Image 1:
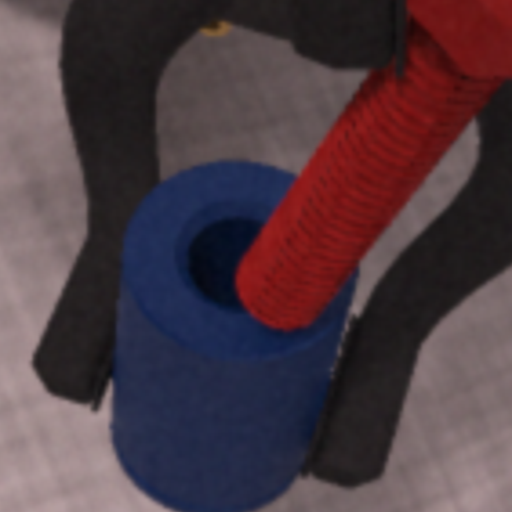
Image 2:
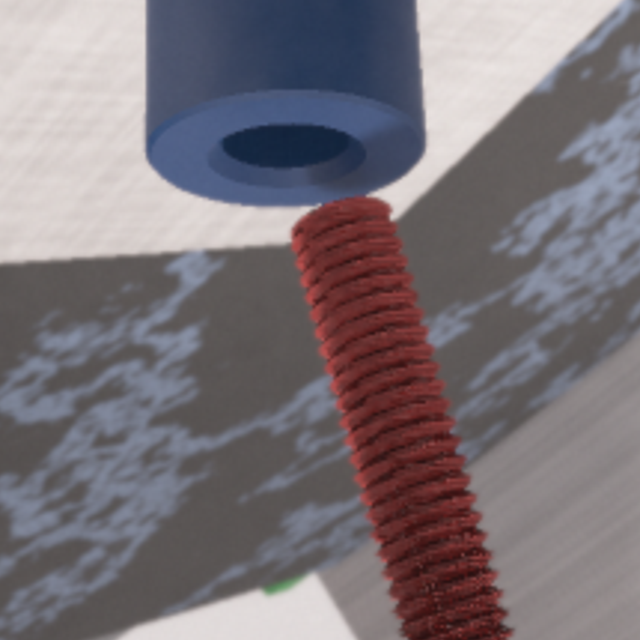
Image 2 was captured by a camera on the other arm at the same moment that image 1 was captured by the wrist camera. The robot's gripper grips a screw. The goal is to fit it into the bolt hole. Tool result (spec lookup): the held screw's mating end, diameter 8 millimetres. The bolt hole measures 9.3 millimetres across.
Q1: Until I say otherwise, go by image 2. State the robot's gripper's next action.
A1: Swing the screw's tail end 13° left, pivoting on its tip. Shift the screw 4 mm left and 4 mm to the near side. Then push it straight in.
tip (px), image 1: (279,289)
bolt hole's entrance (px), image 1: (241,255)
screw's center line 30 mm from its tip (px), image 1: (422,92)
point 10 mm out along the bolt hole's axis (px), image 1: (253,191)
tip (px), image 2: (339,218)
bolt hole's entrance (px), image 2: (286,157)
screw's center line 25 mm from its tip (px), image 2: (432,545)
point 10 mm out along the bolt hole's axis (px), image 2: (289,290)
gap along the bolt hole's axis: 3 mm
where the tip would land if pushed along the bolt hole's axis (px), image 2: (337,179)
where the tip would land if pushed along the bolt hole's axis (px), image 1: (275,307)
